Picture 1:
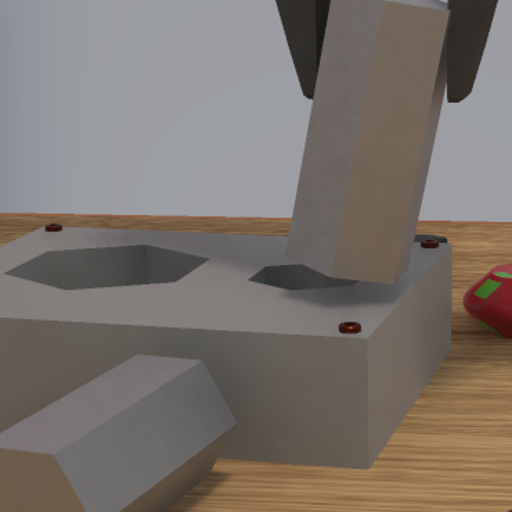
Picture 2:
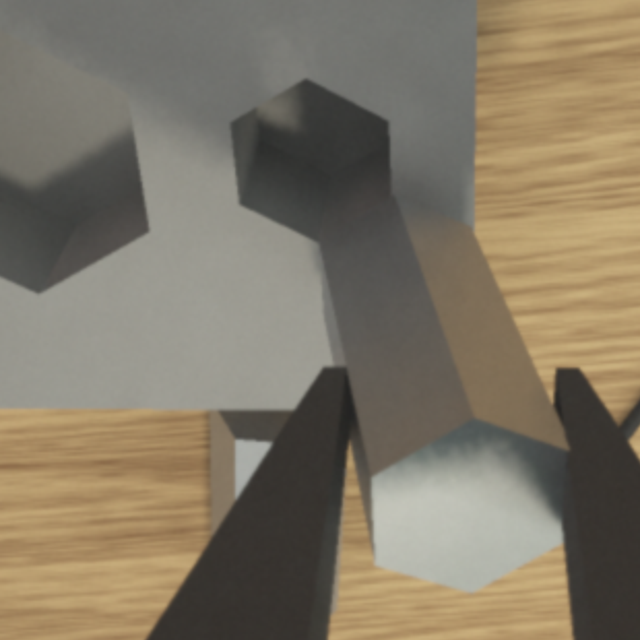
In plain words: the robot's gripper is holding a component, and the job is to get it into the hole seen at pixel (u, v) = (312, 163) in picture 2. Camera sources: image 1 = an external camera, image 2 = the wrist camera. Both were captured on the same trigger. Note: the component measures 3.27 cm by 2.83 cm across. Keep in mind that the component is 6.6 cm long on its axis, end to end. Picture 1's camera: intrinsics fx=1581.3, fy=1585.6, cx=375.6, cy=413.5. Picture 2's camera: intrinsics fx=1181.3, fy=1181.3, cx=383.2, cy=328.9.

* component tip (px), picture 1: (347, 263)
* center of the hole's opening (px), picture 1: (308, 275)
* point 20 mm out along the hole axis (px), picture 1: (307, 201)
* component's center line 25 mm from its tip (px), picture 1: (365, 166)
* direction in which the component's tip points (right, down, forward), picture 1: [-0.19, 0.92, 0.34]
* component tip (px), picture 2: (396, 272)
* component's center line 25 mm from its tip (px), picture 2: (420, 346)
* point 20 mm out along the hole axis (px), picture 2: (300, 215)
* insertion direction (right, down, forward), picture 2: [0.05, -0.56, 0.83]
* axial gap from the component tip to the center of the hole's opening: 8.2 mm
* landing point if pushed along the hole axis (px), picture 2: (398, 250)
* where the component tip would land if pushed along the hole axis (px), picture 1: (347, 295)
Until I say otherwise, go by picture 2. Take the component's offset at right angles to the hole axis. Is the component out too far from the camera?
Yes
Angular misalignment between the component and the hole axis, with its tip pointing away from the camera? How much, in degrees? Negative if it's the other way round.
2
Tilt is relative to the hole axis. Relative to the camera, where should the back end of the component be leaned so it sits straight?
Away from the camera
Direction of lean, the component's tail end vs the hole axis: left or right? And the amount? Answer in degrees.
right, 11°
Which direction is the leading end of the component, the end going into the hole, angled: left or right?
left
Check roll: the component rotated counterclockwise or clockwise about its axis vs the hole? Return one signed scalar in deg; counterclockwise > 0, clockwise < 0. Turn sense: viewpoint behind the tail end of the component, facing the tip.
0
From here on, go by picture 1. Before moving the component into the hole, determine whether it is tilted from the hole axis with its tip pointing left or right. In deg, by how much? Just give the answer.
left, 11°
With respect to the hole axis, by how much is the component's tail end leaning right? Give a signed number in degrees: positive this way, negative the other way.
11
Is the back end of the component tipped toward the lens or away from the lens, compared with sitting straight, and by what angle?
Toward the lens, 3°
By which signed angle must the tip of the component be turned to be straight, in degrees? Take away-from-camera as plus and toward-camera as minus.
-3°
